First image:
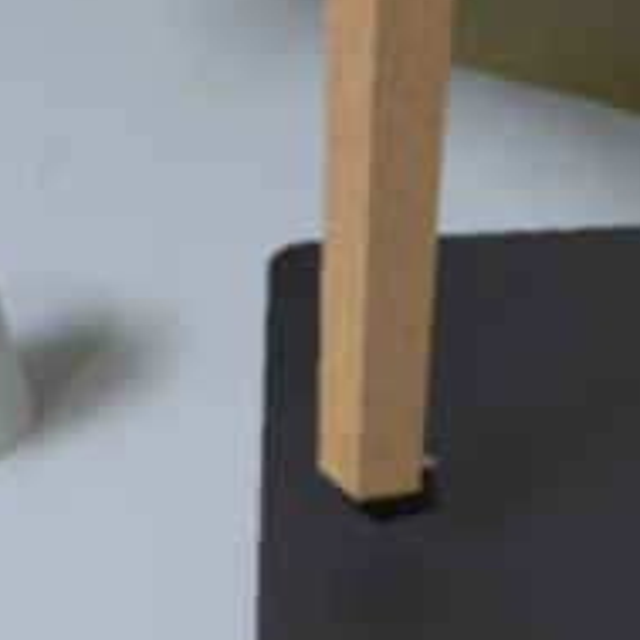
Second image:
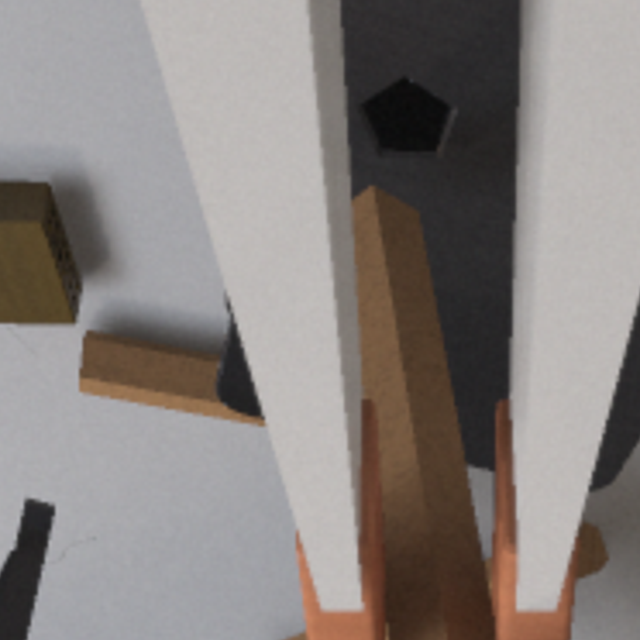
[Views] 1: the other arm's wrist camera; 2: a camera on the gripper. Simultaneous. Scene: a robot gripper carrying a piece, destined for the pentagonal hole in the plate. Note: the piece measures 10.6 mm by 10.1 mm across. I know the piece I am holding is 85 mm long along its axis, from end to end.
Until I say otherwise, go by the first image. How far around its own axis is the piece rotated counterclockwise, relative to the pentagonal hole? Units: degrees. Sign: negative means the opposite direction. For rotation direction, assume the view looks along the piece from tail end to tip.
-1

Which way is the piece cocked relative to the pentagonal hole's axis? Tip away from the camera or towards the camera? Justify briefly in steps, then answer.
If it were straight, the piece would be seen about 45° from end-on
It's seen about 55° from end-on
Its tail end leans 55 - 45 = 10° away from the camera, so its tip points towards the camera
Final answer: Towards

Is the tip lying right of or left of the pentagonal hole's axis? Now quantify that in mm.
Left, 1.8 mm

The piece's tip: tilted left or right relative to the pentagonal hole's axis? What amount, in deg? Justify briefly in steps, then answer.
Tip at (373, 469)
30 mm back along its center line: (386, 194)
If it were straight, that would be at (352, 223)
The difference has a component of 36.4 px right
At about 11.4 px/mm, that's 36.4 / 11.4 = 3.2 mm
Its tail end leans asin(3.2 / 30) = 6° that way, so its tip points left
Final answer: Left, 6°

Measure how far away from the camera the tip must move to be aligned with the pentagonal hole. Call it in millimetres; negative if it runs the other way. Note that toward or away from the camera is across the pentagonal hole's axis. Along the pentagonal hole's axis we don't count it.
7.5

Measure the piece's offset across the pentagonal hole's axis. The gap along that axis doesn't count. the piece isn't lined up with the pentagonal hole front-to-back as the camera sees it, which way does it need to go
back, away from the camera
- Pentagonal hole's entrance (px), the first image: (392, 486)
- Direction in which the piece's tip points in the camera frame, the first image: [-0.09, 0.78, 0.62]
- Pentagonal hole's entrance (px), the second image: (407, 122)
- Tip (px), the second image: (375, 226)
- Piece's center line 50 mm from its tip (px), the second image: (423, 520)
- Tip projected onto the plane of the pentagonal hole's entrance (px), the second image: (378, 167)
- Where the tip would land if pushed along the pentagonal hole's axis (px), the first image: (379, 537)

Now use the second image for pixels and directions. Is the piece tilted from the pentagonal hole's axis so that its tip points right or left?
Left

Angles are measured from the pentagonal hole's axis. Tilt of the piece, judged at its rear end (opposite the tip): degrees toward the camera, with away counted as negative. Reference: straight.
8°

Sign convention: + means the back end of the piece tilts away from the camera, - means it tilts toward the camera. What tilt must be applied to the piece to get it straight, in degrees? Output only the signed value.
+8
